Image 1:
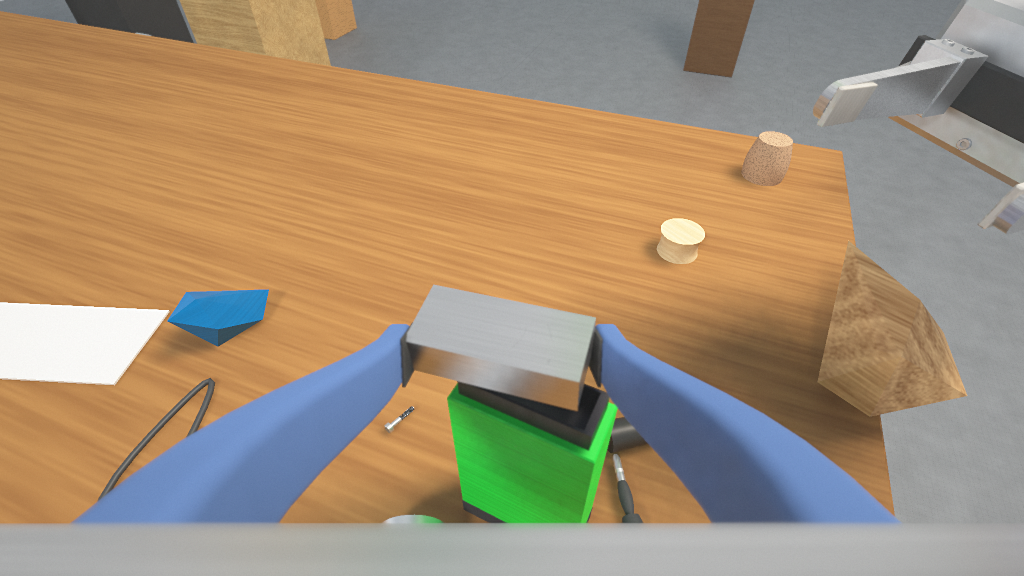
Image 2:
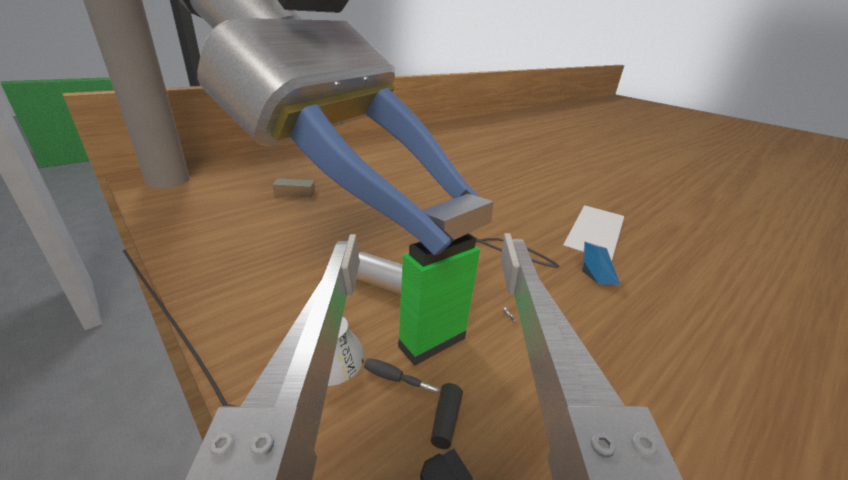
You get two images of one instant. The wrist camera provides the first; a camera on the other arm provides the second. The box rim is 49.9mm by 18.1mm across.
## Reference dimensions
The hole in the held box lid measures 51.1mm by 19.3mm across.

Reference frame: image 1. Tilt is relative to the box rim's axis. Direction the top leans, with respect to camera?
Toward the camera.
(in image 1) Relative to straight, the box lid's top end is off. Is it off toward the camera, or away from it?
toward
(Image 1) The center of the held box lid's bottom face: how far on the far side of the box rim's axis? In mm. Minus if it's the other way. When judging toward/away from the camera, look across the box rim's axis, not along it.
4.8
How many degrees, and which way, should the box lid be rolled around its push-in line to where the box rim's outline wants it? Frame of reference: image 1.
9.1° clockwise.
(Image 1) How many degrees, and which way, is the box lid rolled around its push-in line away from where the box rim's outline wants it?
9.1° counterclockwise.
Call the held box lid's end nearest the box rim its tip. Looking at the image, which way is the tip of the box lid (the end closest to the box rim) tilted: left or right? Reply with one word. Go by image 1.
right
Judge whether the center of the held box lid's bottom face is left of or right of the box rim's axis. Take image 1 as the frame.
Left
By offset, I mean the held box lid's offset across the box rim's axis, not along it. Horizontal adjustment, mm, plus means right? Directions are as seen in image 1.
9.9 mm
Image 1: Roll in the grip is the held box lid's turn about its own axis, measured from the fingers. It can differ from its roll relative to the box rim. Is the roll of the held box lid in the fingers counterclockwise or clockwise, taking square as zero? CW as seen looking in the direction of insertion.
Clockwise
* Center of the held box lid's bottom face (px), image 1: [504, 359]
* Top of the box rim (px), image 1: [532, 386]
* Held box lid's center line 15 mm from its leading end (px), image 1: [500, 333]
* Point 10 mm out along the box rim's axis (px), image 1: [533, 368]
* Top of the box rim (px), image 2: [443, 241]
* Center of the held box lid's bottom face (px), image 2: [456, 228]
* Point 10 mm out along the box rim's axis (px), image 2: [445, 229]
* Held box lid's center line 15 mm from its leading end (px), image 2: [457, 209]
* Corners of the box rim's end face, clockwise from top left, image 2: [409, 244], [460, 227], [476, 238], [424, 256]
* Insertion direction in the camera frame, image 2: [-0.07, 0.85, 0.52]
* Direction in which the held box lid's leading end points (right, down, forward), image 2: [-0.02, 0.90, 0.44]
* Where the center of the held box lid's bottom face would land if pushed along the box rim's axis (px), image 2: [455, 237]
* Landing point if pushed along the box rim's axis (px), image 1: [504, 374]
